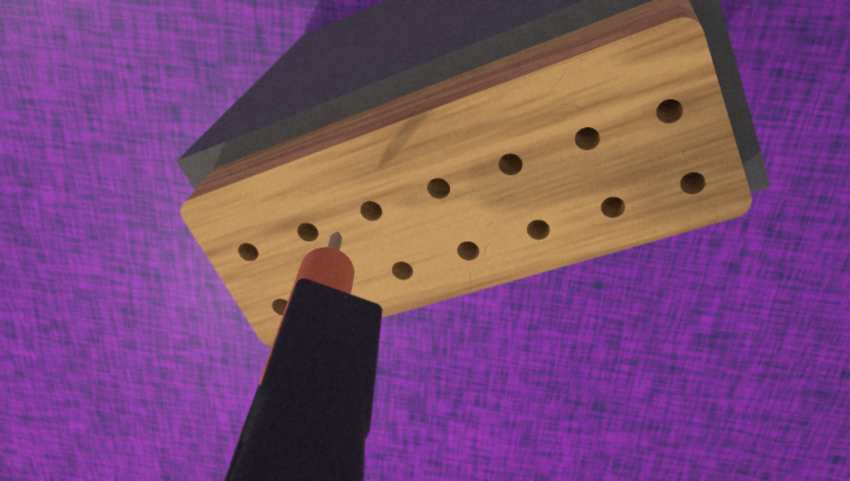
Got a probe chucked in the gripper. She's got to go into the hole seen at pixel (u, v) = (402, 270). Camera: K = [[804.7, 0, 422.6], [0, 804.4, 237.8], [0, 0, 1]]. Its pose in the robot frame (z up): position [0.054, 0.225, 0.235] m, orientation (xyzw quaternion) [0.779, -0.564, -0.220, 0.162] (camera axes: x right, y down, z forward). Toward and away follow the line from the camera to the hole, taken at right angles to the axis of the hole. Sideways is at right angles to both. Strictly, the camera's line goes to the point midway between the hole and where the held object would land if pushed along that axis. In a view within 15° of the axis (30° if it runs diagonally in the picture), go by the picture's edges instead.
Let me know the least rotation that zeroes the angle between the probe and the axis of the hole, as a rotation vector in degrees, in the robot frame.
[-6, -11, 0]
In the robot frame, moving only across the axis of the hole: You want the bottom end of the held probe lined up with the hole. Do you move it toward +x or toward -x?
-x
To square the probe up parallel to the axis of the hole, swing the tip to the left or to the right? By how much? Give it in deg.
5.4° right
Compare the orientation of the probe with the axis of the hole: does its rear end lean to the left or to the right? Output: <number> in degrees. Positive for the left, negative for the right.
-5.4
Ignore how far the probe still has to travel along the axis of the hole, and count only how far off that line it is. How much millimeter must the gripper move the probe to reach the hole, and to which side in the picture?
16 mm to the right
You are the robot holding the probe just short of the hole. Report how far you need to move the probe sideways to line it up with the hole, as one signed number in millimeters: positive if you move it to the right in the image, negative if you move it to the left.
+16 mm
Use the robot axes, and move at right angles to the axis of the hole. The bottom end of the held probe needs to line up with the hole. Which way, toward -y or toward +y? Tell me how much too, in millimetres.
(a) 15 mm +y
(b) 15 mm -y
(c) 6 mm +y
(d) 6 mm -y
b
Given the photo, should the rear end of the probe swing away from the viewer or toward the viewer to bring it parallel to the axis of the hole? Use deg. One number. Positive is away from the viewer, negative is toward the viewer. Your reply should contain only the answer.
11.4
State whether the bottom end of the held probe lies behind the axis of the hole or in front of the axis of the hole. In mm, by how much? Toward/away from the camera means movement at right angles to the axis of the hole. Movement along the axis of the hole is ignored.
10 mm in front
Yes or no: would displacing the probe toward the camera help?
No
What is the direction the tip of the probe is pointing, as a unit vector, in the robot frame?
[-0.19, 0.11, -0.98]
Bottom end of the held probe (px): (337, 232)
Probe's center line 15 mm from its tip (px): (330, 260)
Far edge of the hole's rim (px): (398, 278)
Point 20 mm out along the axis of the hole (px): (384, 321)
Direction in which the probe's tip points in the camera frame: [0.00, -0.37, 0.93]
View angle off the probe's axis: 22.2°
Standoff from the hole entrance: 11 mm
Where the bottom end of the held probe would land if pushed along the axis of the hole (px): (350, 207)
